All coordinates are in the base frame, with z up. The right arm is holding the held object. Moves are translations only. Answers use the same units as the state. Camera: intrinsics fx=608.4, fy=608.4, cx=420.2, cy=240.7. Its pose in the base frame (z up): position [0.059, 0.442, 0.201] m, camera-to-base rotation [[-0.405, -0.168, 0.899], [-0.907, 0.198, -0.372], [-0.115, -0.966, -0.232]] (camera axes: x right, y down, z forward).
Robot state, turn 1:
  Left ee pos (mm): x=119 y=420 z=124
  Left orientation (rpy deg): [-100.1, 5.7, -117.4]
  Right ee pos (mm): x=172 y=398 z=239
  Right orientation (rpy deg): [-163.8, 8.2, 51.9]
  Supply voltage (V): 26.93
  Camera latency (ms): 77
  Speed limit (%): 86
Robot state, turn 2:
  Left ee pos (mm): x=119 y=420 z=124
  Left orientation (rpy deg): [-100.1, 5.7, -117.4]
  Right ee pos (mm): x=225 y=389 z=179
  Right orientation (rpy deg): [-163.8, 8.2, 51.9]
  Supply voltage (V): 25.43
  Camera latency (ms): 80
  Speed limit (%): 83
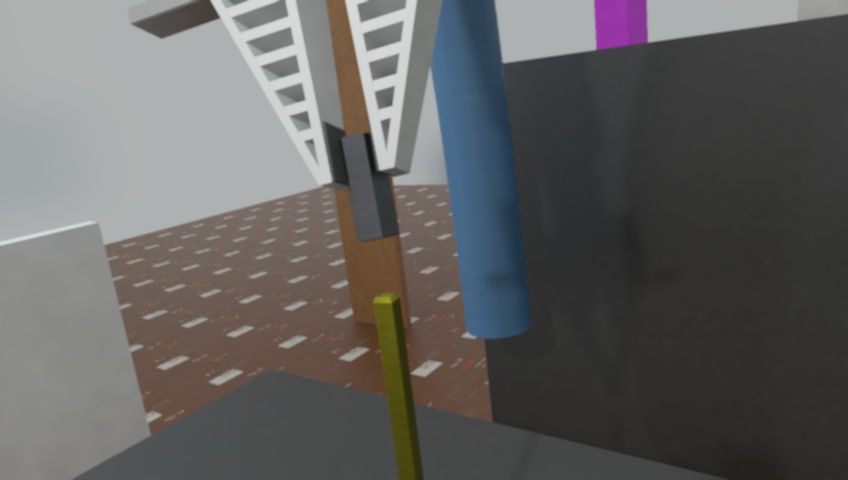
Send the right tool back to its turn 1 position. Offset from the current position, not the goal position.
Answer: x=-53 y=9 z=60

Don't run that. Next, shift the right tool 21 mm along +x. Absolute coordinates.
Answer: x=246 y=389 z=179

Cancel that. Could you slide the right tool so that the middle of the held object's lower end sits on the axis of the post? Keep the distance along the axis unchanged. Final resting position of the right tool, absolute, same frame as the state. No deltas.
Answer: x=228 y=388 z=179
